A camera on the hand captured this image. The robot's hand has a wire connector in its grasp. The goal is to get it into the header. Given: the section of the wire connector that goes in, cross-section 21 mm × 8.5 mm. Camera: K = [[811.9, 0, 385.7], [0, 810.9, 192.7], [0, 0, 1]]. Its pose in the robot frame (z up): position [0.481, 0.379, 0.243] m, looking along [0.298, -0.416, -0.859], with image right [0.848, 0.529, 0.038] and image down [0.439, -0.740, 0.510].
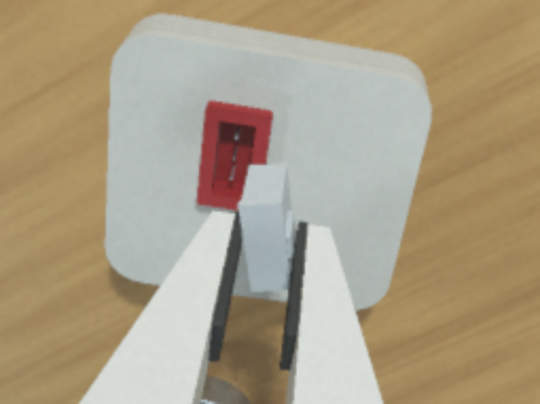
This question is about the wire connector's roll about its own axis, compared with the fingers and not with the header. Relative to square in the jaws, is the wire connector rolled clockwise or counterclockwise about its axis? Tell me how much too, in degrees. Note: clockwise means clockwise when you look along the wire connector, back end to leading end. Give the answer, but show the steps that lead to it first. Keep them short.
Across its leading end, its midline runs from (254, 204) to (291, 202)
Square in the fingers, that would run from (254, 200) to (291, 206)
So it's rolled about 13° counterclockwise
Answer: counterclockwise, 13°
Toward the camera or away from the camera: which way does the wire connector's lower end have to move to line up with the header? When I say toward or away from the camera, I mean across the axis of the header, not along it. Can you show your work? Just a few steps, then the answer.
Leading end at (273, 203), header at (233, 161)
Gap along the axis ≈ 21.0 mm
Pushed straight in, it lands at (279, 160)
Its miss has a component of 10.5 px toward the camera
Scale that way ≈ 3.41 px/mm
Offset = 10.5 / 3.41 = 3.1 mm
Answer: away
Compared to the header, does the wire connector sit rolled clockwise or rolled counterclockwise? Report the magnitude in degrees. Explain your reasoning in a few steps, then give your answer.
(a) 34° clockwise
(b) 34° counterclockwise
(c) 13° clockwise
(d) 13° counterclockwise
Across its leading end, its midline runs from (254, 204) to (291, 202)
Matched to the header, that would run from (254, 200) to (291, 206)
So it's rolled about 13° counterclockwise
Answer: d
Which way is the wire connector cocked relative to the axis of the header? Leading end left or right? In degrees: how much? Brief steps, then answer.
Leading end at (273, 203)
10 mm back along its center line: (269, 226)
If it were straight, that would be at (269, 226)
The difference has a component of 0.0 px right
At about 4.51 px/mm, that's 0.0 / 4.51 = 0.0 mm
Its back end leans asin(0.0 / 10) = 0° that way
Answer: 0°
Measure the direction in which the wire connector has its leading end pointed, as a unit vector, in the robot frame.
[0.00, 0.00, -1.00]
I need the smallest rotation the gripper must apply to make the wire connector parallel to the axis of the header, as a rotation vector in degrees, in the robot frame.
[0, 0, 0]
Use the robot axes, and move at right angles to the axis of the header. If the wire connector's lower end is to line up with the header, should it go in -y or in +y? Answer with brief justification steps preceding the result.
Move right ≈ -11.5 mm, along [0.96, 0.30, 0.00]
Move away from the camera ≈ 3.1 mm, along [0.30, -0.96, 0.00]
y: -11.5 × 0.3 + 3.1 × -0.96 = -6.4 mm
Answer: -y
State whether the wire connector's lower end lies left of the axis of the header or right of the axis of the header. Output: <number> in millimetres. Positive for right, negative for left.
11.5
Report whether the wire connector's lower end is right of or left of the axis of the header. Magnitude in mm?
right, 11.5 mm
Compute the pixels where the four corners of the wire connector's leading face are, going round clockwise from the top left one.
(249, 164), (286, 163), (295, 239), (260, 241)
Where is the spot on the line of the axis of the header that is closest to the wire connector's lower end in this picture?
(222, 204)
